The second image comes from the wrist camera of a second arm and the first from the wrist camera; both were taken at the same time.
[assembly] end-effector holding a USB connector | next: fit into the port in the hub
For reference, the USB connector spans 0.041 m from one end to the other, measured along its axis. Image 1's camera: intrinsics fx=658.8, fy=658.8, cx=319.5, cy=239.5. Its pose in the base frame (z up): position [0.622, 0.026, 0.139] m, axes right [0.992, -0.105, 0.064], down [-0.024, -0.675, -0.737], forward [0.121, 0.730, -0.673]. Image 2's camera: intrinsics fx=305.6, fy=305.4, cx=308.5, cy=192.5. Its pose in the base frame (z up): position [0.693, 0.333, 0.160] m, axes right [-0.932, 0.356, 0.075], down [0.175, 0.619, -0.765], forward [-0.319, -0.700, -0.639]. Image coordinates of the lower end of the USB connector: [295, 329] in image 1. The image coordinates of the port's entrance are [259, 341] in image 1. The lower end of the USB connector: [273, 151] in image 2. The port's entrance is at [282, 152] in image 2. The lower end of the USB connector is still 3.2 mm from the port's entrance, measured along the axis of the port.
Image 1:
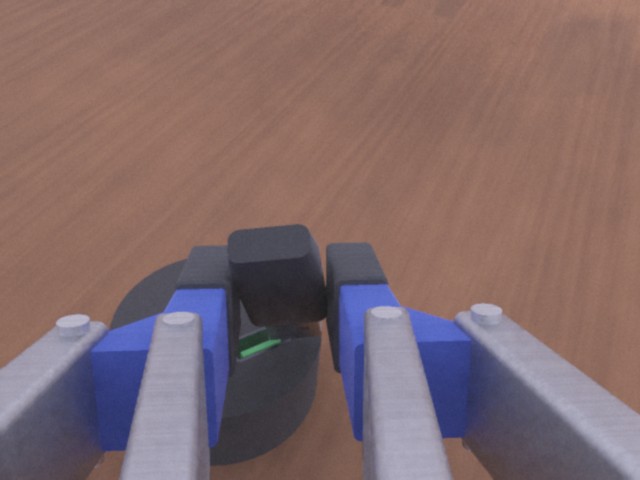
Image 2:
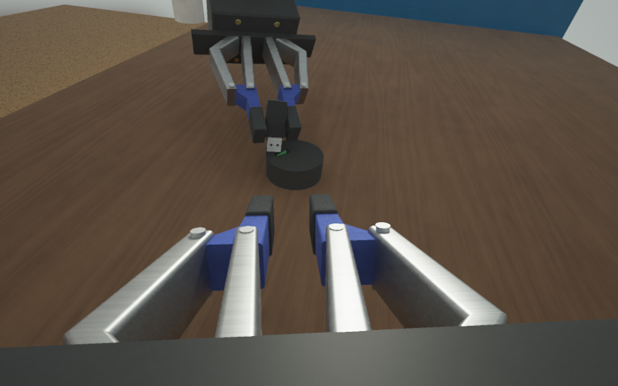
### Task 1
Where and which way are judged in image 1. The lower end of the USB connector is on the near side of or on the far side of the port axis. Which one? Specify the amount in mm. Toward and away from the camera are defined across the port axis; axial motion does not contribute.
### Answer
Far side, 1.2 mm

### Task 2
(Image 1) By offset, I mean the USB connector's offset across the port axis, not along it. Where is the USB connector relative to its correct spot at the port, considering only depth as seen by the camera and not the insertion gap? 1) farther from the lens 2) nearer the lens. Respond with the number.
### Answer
1

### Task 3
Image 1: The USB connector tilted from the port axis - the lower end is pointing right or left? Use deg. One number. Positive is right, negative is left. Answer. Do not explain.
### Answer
+9

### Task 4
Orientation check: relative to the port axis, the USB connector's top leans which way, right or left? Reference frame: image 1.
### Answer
Left

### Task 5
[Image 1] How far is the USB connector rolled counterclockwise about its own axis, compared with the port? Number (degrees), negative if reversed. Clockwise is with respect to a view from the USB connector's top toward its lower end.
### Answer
-28

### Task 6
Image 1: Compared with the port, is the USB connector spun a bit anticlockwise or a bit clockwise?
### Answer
clockwise

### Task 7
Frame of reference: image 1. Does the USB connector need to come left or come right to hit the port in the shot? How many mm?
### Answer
Left, 8.2 mm

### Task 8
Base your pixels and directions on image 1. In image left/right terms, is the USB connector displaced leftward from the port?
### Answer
No

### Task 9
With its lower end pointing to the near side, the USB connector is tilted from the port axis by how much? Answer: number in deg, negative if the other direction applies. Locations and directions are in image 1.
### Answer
-18
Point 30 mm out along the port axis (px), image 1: [259, 245]
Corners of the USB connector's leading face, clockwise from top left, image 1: [269, 322], [321, 317], [322, 336], [269, 340]
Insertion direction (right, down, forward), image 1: [-0.06, 0.74, 0.67]
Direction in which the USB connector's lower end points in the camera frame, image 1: [0.08, 0.49, 0.87]
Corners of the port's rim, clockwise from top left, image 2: [274, 154], [285, 149], [290, 151], [278, 156]
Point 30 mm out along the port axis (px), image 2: [283, 120]
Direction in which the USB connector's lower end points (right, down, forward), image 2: [-0.13, 0.93, 0.33]
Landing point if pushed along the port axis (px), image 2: [273, 154]
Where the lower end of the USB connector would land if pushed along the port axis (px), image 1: [294, 338]

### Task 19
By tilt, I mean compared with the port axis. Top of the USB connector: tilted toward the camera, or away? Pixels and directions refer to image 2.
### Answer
Away

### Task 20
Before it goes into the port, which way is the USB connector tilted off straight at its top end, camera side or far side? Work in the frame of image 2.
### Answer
Far side
